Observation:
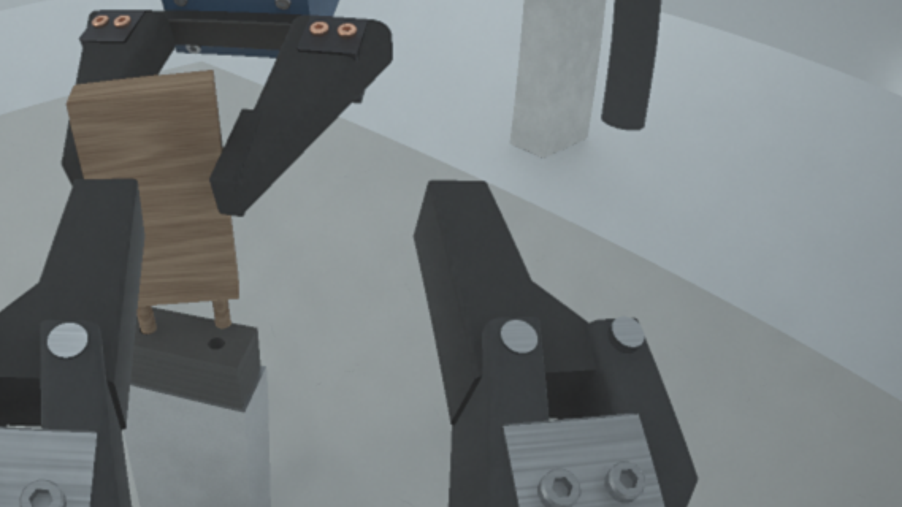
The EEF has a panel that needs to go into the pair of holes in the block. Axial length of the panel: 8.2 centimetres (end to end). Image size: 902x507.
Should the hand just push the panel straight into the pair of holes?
Not yet. Swing the panel's back end 2 degrees away from the camera, pivoting on its leading end. Turn it 21 degrees clockwise, as seen from its back end. Shift the panel 2.0 mm left and 2.8 mm towards the camera. Then guide it straight in.

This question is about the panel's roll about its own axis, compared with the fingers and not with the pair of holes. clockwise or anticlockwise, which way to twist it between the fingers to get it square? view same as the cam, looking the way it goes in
clockwise

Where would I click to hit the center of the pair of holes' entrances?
[181, 336]

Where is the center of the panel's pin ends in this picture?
[186, 326]

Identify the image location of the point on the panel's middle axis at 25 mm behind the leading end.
[173, 265]

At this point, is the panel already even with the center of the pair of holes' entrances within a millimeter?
yes

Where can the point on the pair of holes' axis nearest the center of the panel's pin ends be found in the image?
[180, 334]

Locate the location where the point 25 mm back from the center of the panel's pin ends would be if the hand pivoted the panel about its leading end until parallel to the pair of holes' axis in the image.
[175, 262]

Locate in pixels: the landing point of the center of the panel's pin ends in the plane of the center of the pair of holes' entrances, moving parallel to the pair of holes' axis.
[186, 329]
